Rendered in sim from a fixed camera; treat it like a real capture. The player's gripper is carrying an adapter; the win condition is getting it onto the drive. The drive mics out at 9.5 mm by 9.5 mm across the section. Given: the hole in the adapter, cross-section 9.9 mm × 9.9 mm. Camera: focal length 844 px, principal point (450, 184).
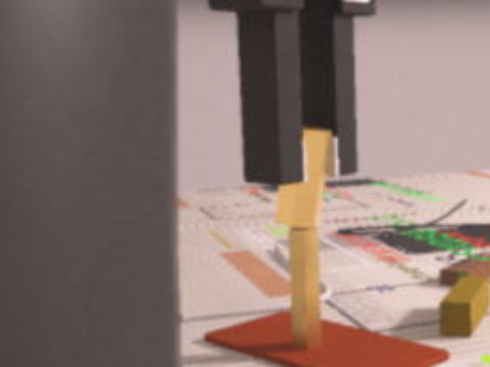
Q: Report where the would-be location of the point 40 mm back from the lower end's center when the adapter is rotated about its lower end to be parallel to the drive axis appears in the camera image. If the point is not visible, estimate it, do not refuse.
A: (293, 133)

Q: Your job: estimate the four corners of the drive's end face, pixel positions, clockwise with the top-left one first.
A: (287, 228), (304, 225), (318, 227), (302, 230)

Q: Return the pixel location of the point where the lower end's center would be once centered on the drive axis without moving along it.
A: (303, 224)

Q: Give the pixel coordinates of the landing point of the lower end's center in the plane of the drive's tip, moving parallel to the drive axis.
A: (296, 227)

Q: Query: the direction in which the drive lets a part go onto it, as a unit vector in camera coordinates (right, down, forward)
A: [0.01, 0.99, 0.13]

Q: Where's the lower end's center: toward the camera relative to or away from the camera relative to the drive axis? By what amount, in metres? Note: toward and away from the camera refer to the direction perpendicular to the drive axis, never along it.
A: Hard to tell from this view: probably between 0.0120 m toward and 0.0070 m away. I'd look again from closer, or from another side.

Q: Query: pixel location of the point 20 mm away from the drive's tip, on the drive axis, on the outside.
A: (301, 183)

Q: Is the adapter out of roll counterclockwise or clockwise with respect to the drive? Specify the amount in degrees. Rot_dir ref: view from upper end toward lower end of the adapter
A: Clockwise, 25°

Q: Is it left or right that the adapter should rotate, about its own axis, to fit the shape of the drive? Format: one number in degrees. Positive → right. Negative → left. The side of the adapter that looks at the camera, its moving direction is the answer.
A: 25

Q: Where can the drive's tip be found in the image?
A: (303, 228)

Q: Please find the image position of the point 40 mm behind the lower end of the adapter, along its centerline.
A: (308, 134)

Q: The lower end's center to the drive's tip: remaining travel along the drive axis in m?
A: 0.0016 m

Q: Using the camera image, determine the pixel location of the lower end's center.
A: (296, 223)

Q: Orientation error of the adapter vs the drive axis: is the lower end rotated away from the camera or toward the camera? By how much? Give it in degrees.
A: Away, 2°
